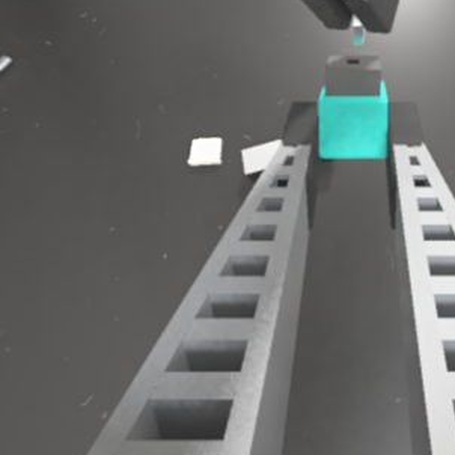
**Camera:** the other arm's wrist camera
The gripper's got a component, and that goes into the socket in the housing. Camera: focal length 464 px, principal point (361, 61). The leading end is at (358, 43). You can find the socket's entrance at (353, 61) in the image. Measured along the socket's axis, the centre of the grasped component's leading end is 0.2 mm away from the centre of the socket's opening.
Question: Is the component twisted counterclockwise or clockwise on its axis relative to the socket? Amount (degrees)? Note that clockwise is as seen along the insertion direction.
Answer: Unclear from this view: probably between 34 degrees clockwise and 9 degrees counterclockwise. I'd look again from closer, or from another side.
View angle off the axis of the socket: 77 degrees
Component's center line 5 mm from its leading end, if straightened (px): (358, 27)
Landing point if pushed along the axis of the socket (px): (358, 44)
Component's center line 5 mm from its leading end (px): (359, 27)
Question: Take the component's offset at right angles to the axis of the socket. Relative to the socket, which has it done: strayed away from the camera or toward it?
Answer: away
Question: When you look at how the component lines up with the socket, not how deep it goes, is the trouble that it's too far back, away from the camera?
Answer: Yes
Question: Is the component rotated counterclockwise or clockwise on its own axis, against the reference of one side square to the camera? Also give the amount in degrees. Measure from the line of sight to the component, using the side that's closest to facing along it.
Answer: Unclear from this view: probably between 26 degrees clockwise and 18 degrees counterclockwise. A closer look or another angle would help.
